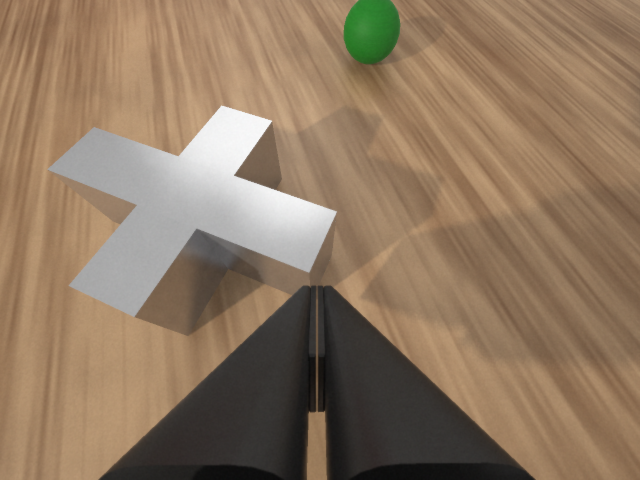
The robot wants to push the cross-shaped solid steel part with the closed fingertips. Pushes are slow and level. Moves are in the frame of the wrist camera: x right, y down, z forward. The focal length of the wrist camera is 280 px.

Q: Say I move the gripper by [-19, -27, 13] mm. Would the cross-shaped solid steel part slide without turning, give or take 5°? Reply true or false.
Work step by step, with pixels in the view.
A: The push goes from [316, 309] to [264, 226].
In the view, it goes mostly up.
The center of mass is at [205, 217]. Projected to the push's height, it's at [202, 213].
The push's line passes right of the center of mass.
Pushing up, right of the center of mass, turns it counterclockwise.
Answer: false

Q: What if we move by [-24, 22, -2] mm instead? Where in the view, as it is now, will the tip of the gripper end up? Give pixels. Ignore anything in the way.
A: [238, 382]

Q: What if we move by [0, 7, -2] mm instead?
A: [316, 333]

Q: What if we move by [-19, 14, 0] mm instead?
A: [257, 352]
